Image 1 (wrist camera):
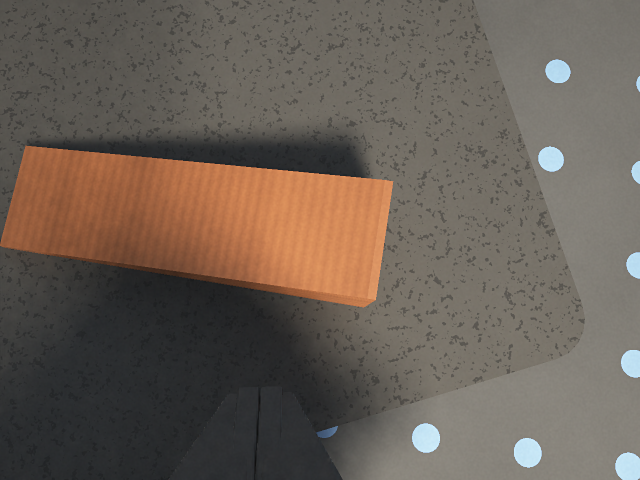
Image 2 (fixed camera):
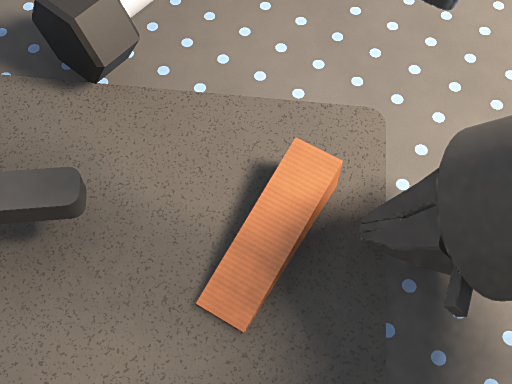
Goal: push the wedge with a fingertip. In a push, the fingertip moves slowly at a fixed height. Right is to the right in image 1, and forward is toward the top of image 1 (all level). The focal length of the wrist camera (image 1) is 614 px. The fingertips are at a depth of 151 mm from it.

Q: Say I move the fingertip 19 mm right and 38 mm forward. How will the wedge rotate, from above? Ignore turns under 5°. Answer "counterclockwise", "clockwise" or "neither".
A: counterclockwise
